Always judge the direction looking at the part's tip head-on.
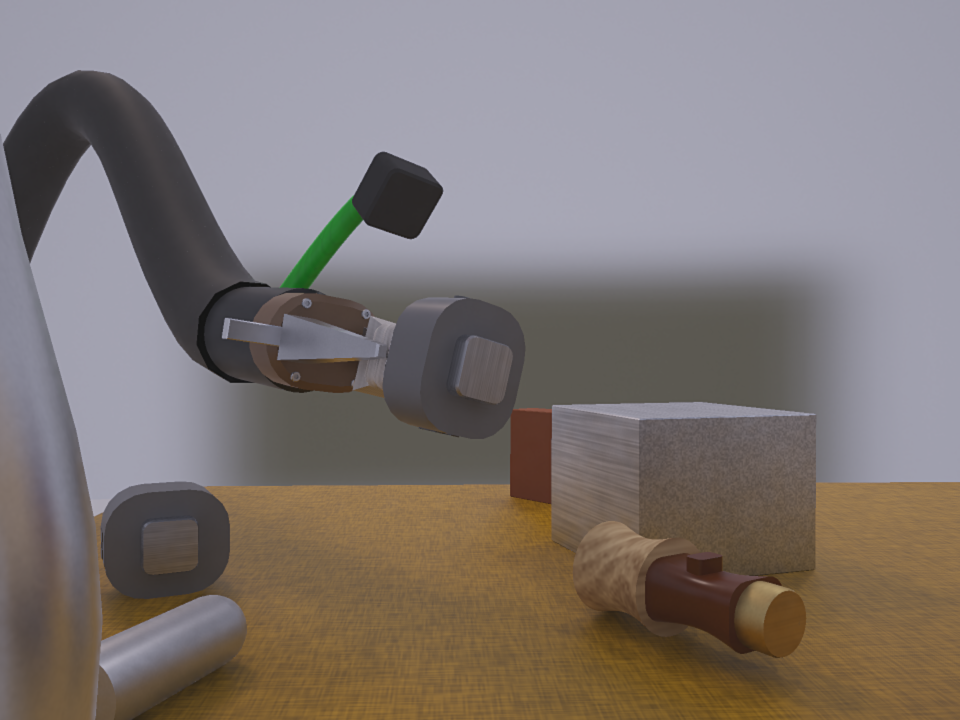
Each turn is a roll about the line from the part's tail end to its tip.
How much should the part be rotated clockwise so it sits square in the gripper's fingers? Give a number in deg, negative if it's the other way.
-6
